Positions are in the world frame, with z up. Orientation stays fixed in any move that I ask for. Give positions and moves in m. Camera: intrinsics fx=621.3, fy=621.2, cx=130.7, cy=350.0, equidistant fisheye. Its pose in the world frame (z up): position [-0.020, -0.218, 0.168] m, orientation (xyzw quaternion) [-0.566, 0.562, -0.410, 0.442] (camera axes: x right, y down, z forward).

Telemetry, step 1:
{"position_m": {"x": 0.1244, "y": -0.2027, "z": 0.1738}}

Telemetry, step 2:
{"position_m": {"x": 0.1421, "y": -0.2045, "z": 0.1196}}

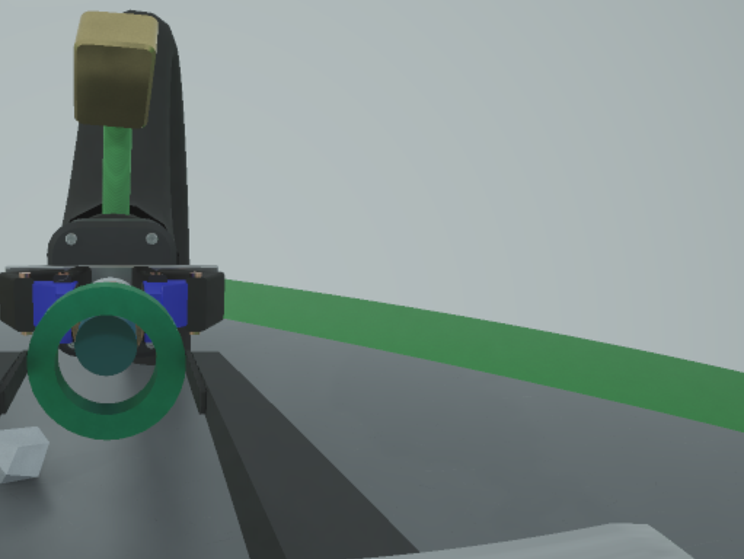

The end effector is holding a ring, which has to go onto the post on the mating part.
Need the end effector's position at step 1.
{"x": 0.1244, "y": -0.2027, "z": 0.1738}

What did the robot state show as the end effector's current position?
{"x": 0.1421, "y": -0.2045, "z": 0.1196}
